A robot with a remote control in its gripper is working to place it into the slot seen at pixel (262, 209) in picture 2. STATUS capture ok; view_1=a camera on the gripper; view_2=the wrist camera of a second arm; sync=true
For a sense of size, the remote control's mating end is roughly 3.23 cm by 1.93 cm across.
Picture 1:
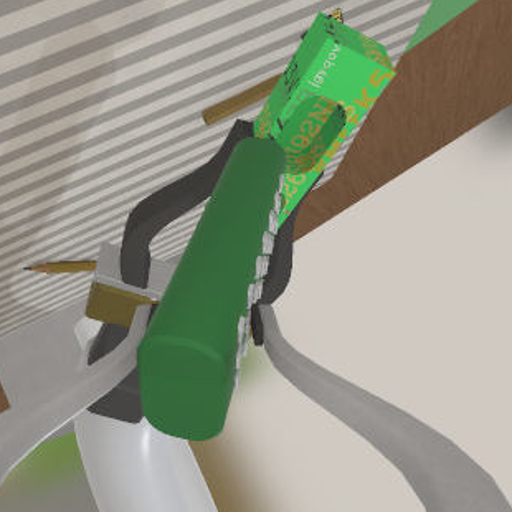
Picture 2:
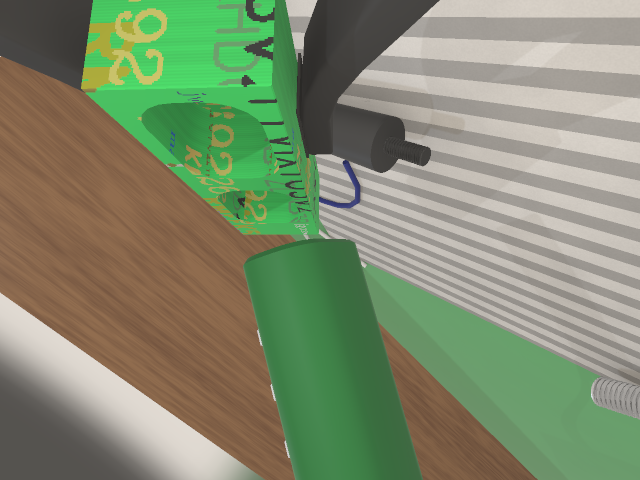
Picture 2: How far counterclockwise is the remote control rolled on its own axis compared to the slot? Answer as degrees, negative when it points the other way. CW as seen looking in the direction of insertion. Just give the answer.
+24.8

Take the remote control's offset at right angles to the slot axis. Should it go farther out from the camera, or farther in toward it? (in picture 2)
Farther out from the camera, 16.9 mm.

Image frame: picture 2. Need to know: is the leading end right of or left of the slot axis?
right

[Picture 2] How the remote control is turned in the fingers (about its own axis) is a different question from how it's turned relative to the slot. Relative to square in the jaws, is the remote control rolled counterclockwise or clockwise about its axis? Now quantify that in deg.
1.1 deg clockwise

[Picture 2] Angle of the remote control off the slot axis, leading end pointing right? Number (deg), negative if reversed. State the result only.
-16.2

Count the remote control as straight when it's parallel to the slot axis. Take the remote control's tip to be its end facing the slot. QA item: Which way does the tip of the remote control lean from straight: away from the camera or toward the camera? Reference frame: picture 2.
The tip leans 1.6° toward the camera.
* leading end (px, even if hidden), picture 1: (257, 179)
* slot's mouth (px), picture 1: (306, 137)
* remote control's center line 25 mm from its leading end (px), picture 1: (245, 213)
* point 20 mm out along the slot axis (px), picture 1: (312, 170)
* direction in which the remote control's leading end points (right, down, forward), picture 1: [0.23, -0.61, 0.75]
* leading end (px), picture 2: (301, 249)
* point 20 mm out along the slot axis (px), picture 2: (259, 280)
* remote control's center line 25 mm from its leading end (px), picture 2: (329, 354)
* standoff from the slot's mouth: 14.3 mm
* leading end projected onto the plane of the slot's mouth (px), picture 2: (303, 192)
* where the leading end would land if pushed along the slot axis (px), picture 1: (255, 156)

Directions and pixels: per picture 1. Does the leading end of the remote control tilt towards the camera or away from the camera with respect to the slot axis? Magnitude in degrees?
13.0 deg away

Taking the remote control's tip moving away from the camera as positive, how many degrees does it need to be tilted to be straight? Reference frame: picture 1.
-13.0°
